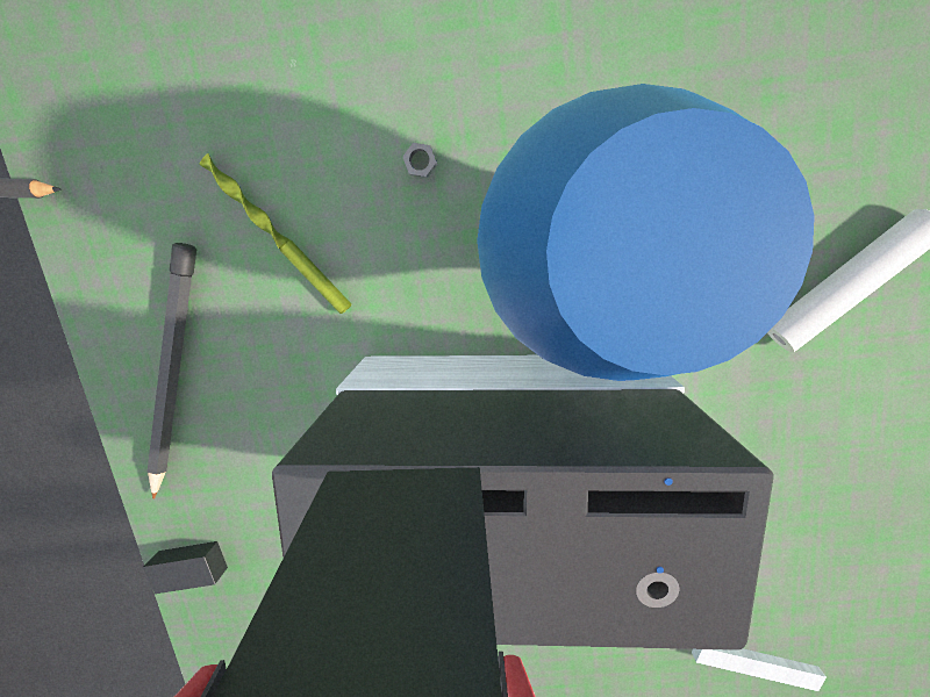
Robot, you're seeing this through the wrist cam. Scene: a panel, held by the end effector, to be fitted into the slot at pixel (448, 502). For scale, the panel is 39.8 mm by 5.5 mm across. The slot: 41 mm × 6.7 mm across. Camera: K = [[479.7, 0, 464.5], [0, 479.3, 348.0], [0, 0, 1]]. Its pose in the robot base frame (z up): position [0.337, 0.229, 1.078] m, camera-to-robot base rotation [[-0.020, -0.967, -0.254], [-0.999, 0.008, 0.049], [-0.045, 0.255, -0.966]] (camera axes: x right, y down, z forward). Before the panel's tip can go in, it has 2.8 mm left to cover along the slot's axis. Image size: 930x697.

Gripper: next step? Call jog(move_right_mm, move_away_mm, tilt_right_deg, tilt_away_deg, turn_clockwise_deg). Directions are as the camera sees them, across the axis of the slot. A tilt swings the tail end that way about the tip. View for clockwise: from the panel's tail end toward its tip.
jog(13.0, 6.1, -4, 1, 0)

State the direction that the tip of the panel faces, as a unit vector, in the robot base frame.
[0.00, 0.06, -1.00]

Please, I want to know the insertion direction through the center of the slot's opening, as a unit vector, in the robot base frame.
[0.00, 0.00, -1.00]

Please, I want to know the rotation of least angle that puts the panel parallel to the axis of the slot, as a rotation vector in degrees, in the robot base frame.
[-4, 0, 0]

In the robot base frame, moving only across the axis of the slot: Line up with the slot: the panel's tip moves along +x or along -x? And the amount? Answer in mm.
-x, 9 mm

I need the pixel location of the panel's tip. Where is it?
(404,478)

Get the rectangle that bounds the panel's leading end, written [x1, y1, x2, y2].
[327, 466, 479, 489]

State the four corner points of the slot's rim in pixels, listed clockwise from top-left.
(373,491), (524,492), (524,513), (375,512)

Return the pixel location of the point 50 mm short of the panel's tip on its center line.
(372,637)

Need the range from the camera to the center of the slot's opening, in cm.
13.8 cm

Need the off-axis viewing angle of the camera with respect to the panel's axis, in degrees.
31 degrees

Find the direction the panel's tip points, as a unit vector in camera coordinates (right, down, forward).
[-0.02, -0.26, 0.97]

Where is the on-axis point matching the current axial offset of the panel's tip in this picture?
(447,508)

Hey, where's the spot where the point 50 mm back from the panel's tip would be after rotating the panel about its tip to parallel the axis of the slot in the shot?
(353,636)

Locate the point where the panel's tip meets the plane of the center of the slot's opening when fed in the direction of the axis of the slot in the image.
(406,472)

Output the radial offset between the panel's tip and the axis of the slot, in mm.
14 mm
